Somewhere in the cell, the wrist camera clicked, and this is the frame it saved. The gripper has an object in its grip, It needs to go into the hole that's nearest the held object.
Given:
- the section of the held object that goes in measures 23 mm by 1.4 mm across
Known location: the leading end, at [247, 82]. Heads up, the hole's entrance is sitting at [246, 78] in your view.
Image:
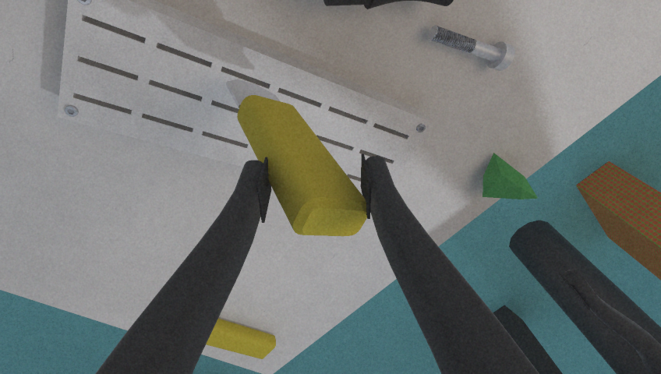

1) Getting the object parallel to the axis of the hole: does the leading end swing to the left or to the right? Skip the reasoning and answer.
Right

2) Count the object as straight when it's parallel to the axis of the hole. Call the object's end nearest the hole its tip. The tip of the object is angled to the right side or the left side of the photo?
It is angled to the left side.

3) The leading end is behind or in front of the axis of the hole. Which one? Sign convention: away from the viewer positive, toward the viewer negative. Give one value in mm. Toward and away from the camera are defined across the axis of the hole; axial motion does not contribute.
-2.1

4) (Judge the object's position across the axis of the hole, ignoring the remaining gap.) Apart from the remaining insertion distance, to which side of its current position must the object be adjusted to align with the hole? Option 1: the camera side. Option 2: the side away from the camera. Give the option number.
2

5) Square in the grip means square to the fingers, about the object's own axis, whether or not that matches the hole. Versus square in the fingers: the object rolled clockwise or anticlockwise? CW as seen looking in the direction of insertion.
Clockwise

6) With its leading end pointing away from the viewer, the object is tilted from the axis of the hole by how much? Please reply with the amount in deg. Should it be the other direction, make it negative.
-5

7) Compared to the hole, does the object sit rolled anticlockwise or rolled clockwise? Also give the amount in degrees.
0°

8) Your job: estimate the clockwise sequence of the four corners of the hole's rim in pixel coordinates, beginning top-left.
[222, 66], [270, 84], [268, 88], [220, 71]

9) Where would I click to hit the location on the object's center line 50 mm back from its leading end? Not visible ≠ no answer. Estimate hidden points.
[282, 137]

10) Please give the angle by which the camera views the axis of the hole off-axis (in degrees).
17°

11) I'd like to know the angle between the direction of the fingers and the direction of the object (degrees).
25°

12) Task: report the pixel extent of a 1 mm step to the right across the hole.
2.1

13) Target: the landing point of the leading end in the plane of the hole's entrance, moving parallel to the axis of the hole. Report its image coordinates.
[246, 73]
